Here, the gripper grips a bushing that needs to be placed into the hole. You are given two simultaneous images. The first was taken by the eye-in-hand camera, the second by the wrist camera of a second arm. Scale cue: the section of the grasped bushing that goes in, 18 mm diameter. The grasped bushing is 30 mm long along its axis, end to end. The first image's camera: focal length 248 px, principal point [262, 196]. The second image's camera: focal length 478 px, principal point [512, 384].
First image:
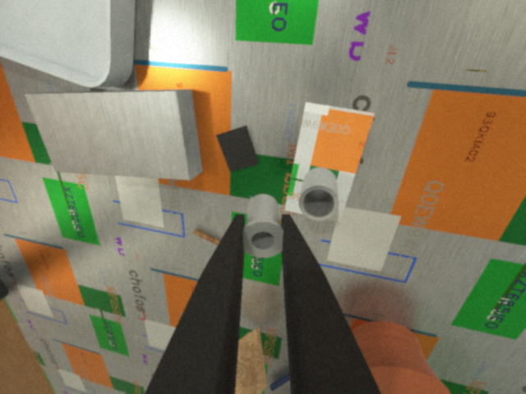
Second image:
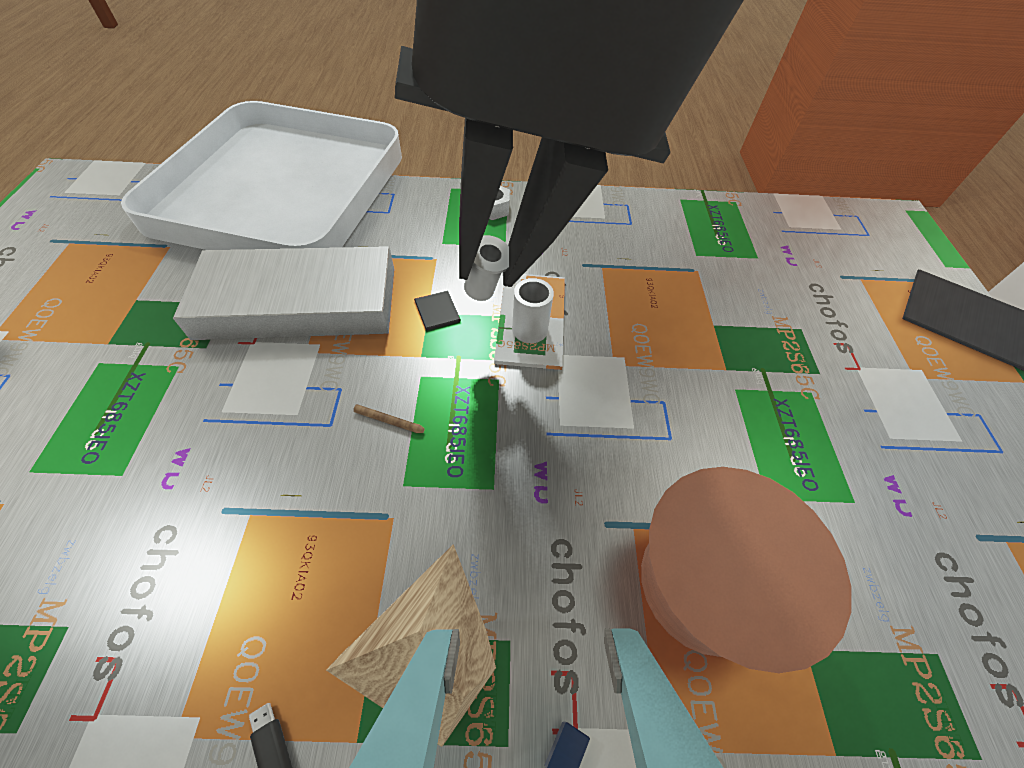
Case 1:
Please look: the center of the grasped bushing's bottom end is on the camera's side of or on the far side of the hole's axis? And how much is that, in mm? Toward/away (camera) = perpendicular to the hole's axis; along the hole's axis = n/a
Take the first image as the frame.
Far side, 8.9 mm
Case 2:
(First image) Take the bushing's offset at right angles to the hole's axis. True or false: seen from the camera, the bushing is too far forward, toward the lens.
False
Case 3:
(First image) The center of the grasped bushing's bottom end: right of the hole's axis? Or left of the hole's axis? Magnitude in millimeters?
Left, 31.6 mm
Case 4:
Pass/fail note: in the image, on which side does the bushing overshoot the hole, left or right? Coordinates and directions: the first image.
Left
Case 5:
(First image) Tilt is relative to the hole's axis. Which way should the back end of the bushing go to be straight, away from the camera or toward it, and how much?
Toward the camera, 5 degrees.
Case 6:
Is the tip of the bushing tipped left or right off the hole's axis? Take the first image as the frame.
Left
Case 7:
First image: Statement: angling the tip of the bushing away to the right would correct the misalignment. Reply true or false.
true
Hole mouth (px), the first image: [318, 203]
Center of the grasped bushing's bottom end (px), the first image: [262, 206]
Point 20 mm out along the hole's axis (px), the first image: [317, 220]
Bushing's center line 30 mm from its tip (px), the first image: [262, 240]
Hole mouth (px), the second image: [533, 292]
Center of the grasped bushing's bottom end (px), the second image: [479, 288]
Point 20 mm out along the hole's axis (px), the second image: [536, 266]
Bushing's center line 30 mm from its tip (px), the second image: [490, 253]
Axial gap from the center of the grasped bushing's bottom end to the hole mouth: 6.0 mm
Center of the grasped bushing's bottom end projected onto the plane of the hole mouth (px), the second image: [479, 296]
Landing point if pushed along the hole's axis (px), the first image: [265, 202]
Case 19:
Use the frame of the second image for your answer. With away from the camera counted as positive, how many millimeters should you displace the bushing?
5.2 mm
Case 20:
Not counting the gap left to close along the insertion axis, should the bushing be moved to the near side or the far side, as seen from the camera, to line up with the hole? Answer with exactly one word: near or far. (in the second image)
far
